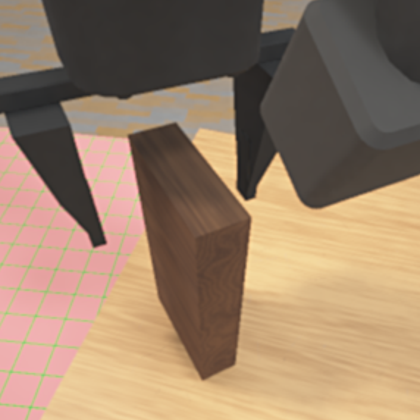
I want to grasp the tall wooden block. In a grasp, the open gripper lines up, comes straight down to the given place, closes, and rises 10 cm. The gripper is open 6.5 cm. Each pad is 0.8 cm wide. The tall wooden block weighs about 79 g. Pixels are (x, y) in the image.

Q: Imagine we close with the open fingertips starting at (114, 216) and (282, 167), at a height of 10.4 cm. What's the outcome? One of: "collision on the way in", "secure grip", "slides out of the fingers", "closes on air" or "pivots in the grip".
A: secure grip
